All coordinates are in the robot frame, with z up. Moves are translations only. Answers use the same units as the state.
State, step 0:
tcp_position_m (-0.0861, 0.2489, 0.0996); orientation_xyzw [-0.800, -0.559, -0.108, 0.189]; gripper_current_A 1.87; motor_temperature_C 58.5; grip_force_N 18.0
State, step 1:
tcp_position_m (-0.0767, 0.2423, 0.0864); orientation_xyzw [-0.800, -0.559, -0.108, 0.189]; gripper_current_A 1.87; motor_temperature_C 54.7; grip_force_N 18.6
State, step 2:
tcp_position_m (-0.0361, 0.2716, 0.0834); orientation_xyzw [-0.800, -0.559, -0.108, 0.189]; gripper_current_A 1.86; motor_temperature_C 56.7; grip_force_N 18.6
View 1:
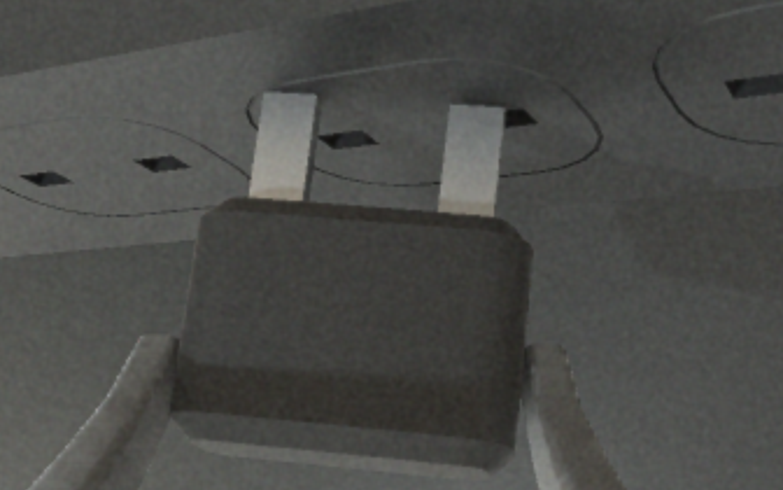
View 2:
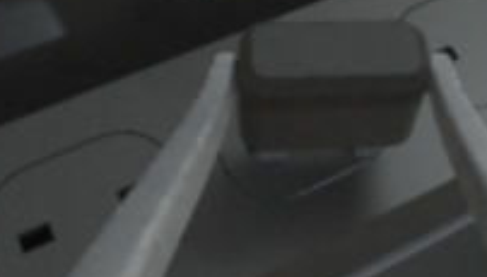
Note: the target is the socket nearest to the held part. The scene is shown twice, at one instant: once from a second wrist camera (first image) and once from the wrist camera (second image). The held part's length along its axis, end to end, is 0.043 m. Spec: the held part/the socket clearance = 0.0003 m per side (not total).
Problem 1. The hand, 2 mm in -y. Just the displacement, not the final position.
(0.0000, -0.0020, 0.0000)
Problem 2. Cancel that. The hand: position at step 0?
(-0.0861, 0.2489, 0.0996)
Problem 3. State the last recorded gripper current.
1.86 A
